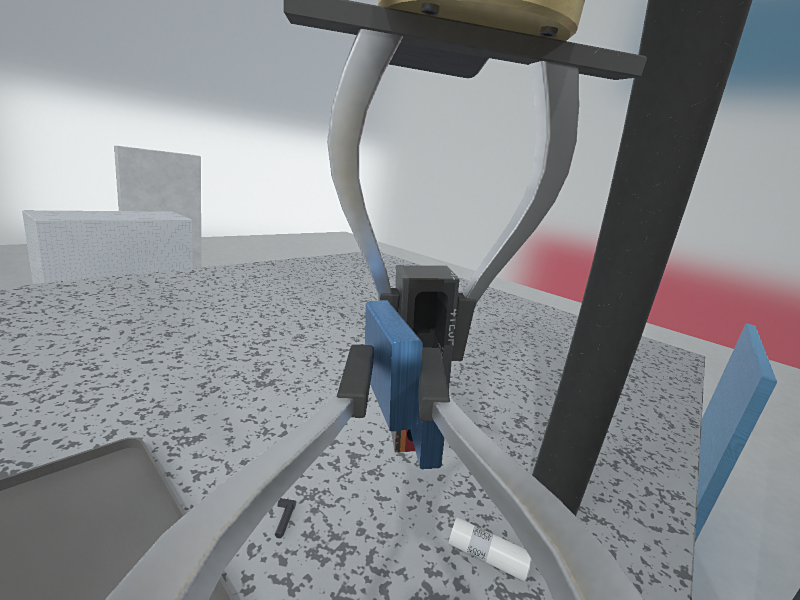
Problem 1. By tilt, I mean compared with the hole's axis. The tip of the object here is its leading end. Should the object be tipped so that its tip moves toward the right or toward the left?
Its tip should move toward the right.
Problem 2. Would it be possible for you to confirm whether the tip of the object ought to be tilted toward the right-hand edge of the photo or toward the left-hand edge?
It ought to be tilted toward the right-hand edge.
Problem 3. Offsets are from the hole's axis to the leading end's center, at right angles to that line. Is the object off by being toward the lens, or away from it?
Toward the lens, 8 mm.
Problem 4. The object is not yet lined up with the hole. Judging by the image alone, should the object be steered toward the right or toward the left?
Toward the right
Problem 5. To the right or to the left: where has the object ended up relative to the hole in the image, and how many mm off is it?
To the left, 20 mm
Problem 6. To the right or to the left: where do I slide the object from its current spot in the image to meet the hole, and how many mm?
To the right, 20 mm
